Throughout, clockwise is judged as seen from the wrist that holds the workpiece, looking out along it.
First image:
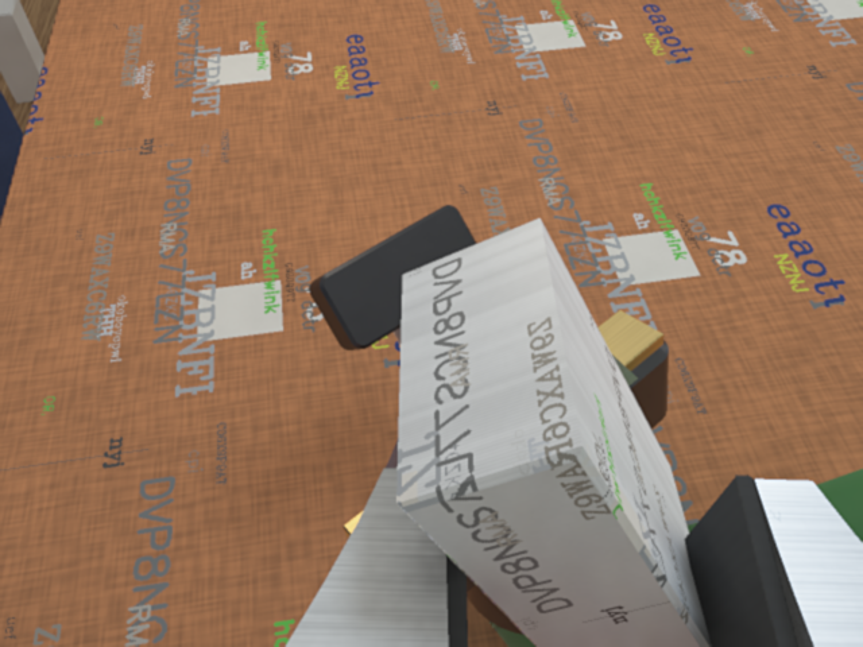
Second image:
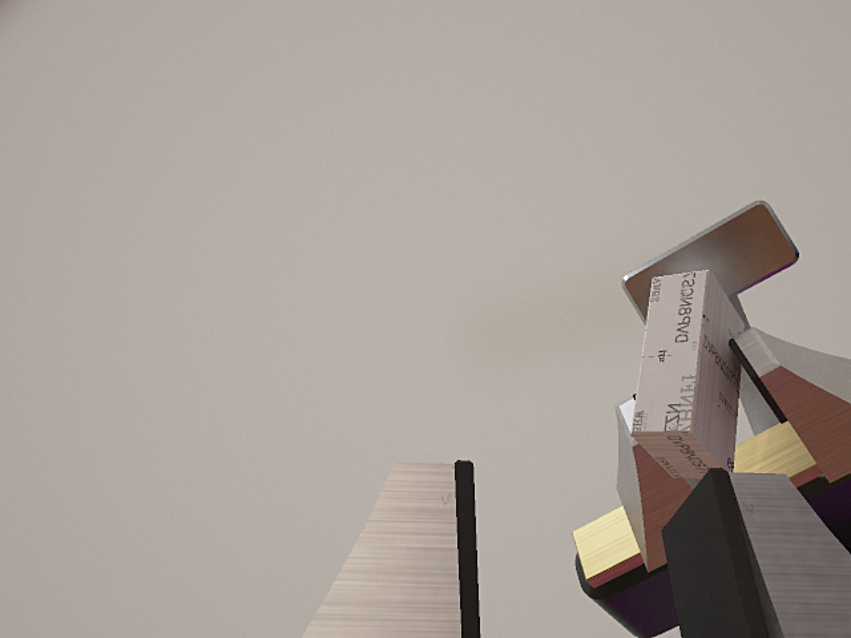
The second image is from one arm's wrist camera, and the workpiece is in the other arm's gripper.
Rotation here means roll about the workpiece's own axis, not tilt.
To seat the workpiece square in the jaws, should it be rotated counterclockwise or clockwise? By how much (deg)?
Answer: 31 degrees clockwise
